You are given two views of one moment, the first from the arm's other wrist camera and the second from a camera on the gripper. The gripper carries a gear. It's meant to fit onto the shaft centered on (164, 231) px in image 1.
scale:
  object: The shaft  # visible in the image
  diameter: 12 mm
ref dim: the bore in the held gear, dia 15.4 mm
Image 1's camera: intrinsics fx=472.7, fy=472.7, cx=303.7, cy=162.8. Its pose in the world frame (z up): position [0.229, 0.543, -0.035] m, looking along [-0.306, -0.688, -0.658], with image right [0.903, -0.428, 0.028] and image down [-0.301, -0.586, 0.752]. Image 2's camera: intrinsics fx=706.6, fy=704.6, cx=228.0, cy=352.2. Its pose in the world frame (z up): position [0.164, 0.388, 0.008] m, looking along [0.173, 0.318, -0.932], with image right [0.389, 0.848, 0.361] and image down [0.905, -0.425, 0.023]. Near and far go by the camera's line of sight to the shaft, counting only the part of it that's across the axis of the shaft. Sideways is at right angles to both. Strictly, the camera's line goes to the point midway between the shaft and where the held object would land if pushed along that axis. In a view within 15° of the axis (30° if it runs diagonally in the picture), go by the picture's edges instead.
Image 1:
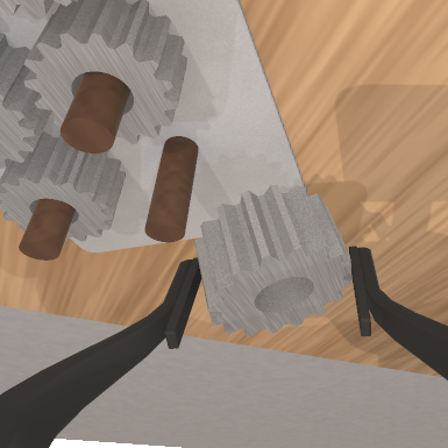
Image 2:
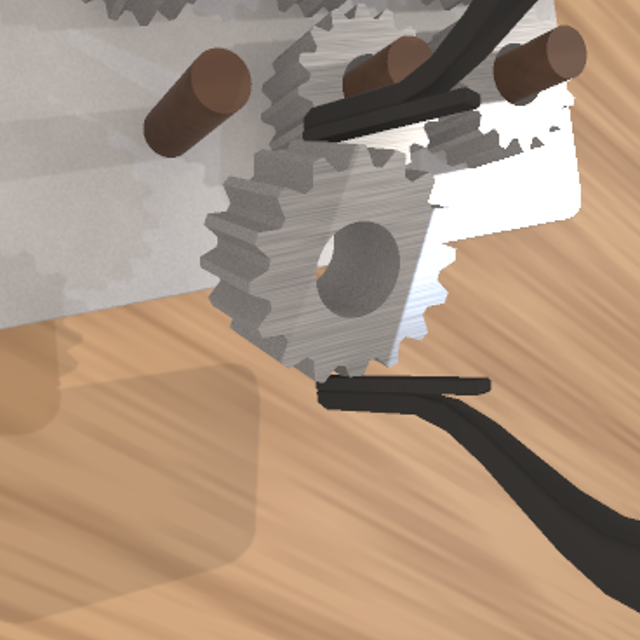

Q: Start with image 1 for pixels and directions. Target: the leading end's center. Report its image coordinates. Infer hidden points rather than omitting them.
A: (264, 232)
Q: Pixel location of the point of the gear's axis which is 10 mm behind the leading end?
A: (273, 262)
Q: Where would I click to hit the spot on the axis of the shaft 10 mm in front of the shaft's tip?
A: (159, 261)
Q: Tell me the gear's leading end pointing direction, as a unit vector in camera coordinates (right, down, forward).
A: [-0.31, -0.68, 0.67]
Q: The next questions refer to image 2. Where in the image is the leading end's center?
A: (297, 248)
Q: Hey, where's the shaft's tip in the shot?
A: (221, 80)
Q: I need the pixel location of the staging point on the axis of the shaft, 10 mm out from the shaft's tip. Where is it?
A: (242, 61)
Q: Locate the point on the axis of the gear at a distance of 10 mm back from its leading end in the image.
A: (325, 258)
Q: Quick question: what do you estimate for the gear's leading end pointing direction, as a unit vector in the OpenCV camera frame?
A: [-0.40, -0.30, 0.87]
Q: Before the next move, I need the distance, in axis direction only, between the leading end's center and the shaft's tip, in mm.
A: 9
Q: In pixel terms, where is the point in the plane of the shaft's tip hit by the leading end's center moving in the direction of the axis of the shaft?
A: (276, 253)
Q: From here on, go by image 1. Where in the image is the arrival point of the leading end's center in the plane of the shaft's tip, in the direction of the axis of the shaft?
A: (265, 207)
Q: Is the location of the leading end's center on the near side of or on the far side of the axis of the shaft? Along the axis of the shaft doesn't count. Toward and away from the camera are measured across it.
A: Near side
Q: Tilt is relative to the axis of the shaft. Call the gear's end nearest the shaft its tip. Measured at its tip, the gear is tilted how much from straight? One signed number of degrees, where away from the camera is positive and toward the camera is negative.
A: +7°
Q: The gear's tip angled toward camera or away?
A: away
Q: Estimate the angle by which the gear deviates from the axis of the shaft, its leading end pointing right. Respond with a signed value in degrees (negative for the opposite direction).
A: -15
